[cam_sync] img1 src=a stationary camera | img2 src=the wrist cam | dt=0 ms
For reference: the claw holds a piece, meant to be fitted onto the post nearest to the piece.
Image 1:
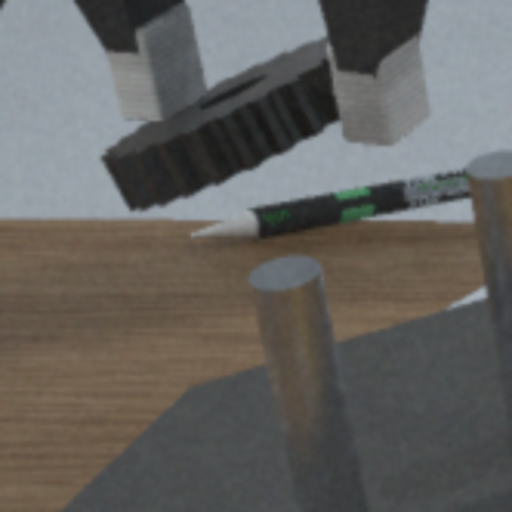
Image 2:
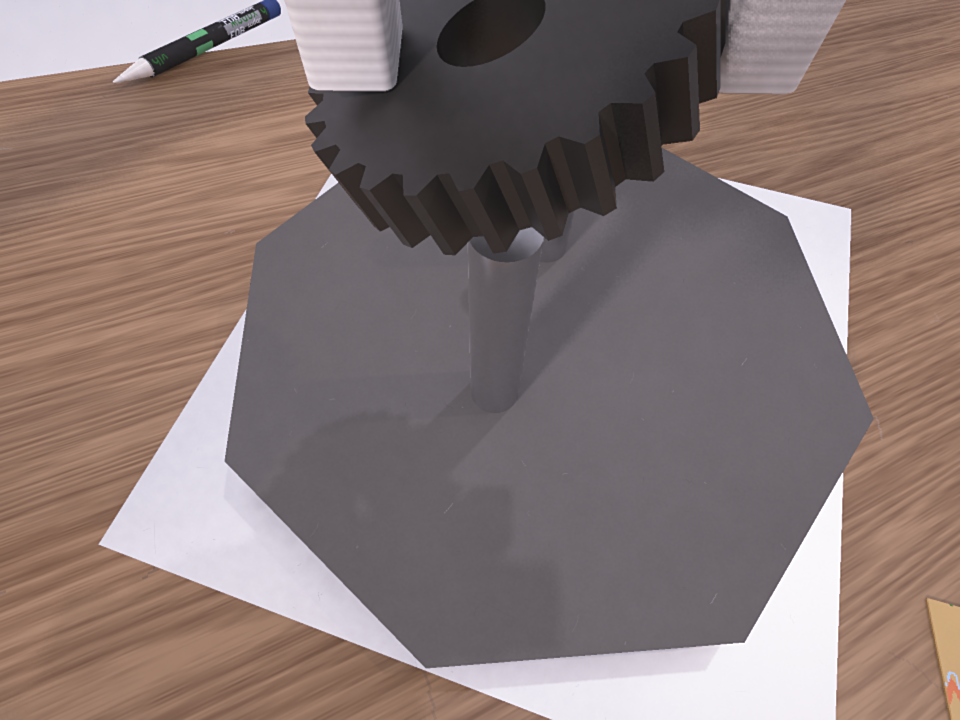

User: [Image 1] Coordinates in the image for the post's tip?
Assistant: (284, 273)
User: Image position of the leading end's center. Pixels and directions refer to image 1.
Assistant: (258, 143)
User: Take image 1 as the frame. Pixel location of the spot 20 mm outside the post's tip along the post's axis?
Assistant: (264, 171)
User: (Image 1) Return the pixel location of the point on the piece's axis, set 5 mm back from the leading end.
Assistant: (245, 117)
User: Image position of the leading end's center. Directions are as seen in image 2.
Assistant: (515, 97)
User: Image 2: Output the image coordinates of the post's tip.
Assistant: (505, 231)
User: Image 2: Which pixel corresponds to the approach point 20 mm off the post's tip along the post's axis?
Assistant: (512, 133)
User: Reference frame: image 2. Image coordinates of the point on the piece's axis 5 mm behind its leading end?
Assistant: (503, 63)
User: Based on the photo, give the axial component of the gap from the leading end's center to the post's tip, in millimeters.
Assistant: 25.5
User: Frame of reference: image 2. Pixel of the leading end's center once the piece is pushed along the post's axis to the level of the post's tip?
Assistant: (506, 231)
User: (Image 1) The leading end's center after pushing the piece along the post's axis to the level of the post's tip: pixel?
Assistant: (285, 272)
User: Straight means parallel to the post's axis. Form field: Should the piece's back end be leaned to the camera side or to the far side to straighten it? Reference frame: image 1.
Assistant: The back end should be leaned 14° to the camera side.
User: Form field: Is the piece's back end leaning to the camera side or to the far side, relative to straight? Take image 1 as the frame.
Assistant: The back end leans 14° to the far side.
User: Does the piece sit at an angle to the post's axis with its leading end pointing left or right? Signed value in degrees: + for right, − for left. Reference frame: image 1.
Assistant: 16
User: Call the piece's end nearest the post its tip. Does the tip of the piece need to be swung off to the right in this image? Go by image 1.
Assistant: No.
